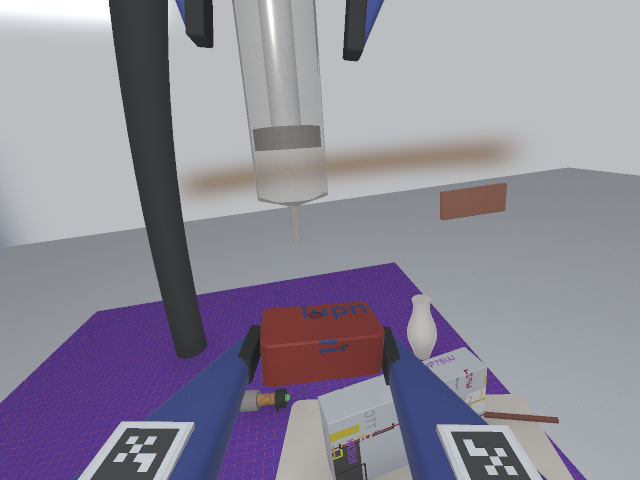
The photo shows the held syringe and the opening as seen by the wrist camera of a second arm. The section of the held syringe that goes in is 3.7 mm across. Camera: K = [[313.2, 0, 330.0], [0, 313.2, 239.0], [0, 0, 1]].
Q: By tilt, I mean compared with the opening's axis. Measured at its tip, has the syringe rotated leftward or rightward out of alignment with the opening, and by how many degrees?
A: Rightward, 5°

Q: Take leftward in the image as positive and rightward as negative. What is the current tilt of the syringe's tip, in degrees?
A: -5°

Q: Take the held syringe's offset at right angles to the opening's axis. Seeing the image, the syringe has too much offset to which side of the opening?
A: The left

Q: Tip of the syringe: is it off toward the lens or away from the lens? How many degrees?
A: Toward the lens, 3°

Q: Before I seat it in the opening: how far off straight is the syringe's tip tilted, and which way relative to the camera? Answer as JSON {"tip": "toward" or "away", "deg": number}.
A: {"tip": "toward", "deg": 3}

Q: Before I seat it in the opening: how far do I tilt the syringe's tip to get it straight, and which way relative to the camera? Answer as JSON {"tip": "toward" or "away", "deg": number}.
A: {"tip": "away", "deg": 3}
